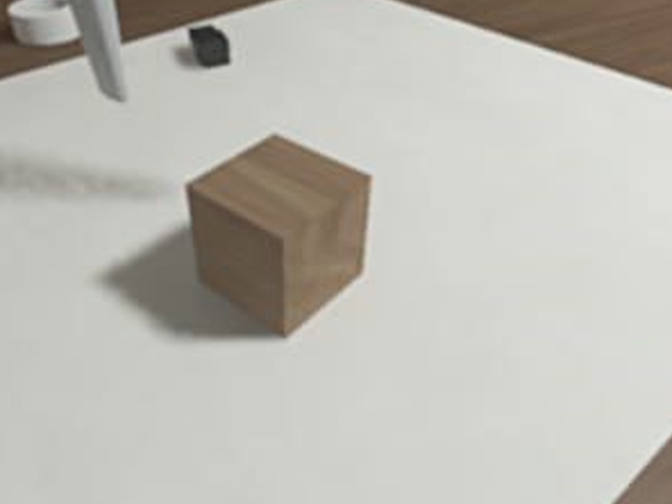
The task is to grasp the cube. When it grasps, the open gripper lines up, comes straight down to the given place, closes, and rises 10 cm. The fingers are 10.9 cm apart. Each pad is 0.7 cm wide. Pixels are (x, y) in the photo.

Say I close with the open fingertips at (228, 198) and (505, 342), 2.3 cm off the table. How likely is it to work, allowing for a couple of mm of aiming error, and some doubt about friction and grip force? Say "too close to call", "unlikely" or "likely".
likely
